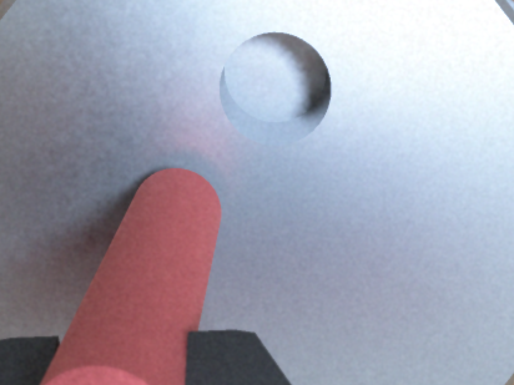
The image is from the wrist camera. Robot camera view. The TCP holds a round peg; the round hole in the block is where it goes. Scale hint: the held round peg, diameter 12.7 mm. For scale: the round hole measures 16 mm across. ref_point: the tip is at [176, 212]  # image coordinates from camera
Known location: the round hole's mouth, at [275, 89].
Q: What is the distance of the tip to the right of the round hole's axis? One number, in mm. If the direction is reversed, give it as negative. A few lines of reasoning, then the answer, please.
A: Tip at [176, 212], round hole at [275, 89]
Gap along the axis ≈ 7.0 mm
Pushed straight in, it lands at [180, 201]
Its miss has a component of 97.3 px to the left
Scale that way ≈ 6.9 px/mm
Offset = 97.3 / 6.9 = 14.1 mm
Answer: -14.1
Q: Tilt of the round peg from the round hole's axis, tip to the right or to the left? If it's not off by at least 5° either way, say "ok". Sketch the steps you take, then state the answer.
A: Tip at [176, 212]
50 mm back along its center line: [140, 317]
If it were straight, that would be at [145, 317]
The difference has a component of 4.8 px to the left
At about 9.31 px/mm, that's 4.8 / 9.31 = 0.5 mm
Its back end leans asin(0.5 / 50) = 1° that way, so its tip points to the right
Answer: ok
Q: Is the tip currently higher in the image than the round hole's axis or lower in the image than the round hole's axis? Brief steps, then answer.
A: Tip at [176, 212], round hole at [275, 89]
Gap along the axis ≈ 7.0 mm
Pushed straight in, it lands at [180, 201]
Its miss has a component of 111.6 px toward the bottom of the picture
Scale that way ≈ 6.88 px/mm
Offset = 111.6 / 6.88 = 16.2 mm
Answer: lower
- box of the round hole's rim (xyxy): [219, 32, 331, 145]
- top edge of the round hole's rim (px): [275, 32]
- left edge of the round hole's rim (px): [219, 89]
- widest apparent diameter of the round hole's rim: 113 px
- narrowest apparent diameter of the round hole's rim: 111 px
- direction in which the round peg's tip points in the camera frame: [0.00, -0.35, 0.94]
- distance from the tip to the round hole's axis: 21.5 mm
